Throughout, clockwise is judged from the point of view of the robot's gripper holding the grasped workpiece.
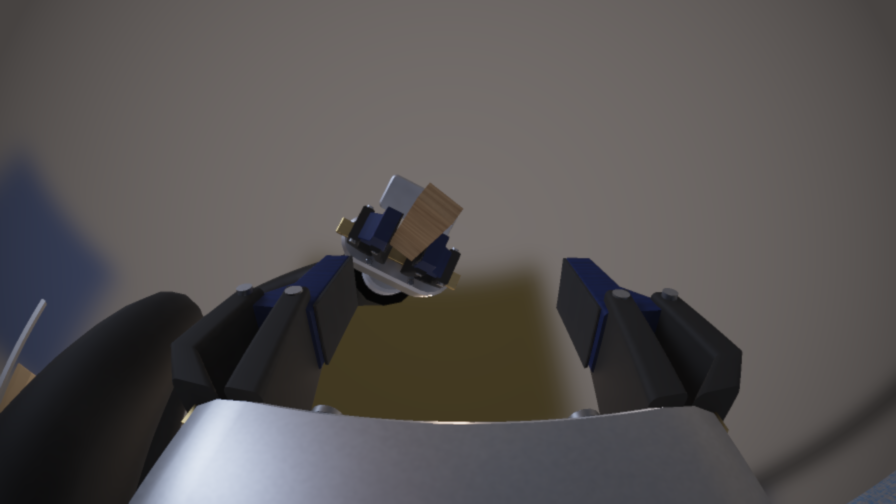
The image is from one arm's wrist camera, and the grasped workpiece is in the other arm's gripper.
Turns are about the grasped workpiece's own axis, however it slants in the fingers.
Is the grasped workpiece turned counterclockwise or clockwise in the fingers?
counterclockwise
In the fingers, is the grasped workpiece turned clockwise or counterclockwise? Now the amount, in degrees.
11° counterclockwise
